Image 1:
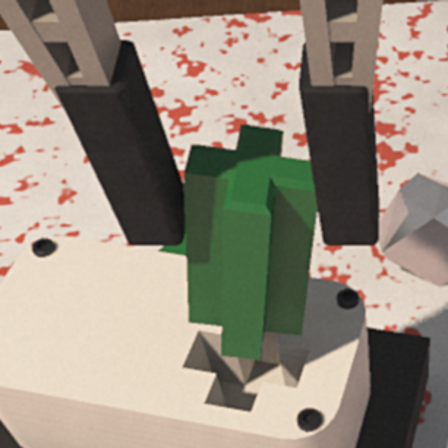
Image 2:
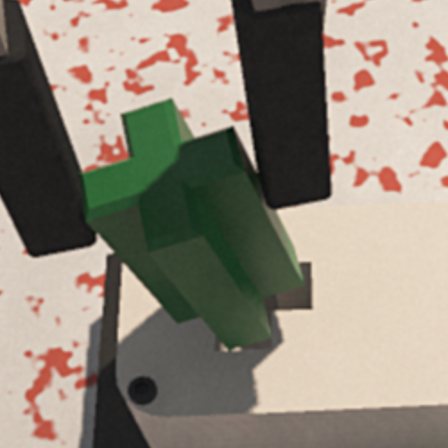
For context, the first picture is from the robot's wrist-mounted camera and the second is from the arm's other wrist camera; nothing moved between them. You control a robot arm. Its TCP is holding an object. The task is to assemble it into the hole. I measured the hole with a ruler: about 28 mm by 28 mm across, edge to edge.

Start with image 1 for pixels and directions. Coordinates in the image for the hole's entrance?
(246, 358)

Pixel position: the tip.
(247, 318)

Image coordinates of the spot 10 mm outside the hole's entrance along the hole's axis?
(240, 333)

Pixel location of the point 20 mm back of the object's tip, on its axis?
(250, 257)

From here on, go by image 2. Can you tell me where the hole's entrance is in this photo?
(243, 288)

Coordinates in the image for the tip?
(237, 287)

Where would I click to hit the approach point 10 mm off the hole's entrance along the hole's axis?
(237, 262)

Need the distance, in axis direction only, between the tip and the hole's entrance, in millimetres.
9.1 mm

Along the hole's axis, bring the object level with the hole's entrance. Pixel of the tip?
(243, 310)

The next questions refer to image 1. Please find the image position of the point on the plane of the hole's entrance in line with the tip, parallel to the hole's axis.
(253, 341)

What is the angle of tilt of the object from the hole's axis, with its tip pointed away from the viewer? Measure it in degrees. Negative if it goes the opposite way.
-1

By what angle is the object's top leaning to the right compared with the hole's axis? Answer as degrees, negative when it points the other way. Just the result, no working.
11

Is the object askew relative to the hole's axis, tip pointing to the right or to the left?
Left

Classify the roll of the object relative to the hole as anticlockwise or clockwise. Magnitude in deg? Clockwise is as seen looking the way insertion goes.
Anticlockwise, 11°

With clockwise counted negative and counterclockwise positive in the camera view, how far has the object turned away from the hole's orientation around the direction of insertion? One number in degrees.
+11°

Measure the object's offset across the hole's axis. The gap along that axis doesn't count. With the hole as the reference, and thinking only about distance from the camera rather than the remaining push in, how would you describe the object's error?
Further from the camera than the target
